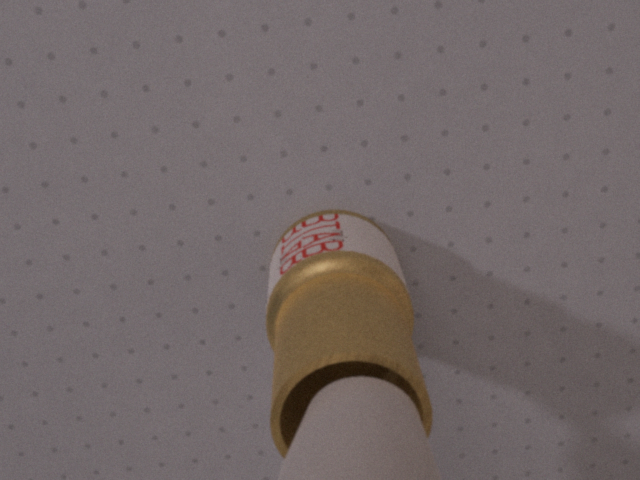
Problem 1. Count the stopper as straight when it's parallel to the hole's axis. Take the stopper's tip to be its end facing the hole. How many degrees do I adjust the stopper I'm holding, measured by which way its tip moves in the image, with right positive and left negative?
-7°

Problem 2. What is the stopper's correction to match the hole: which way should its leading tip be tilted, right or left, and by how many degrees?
Left, 7 degrees

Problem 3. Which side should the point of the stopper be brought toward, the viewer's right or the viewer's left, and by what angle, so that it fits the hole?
The viewer's left, 7°

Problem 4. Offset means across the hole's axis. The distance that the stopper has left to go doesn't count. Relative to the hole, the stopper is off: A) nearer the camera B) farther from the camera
A

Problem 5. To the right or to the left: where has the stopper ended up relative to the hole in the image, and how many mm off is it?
To the right, 2.0 mm
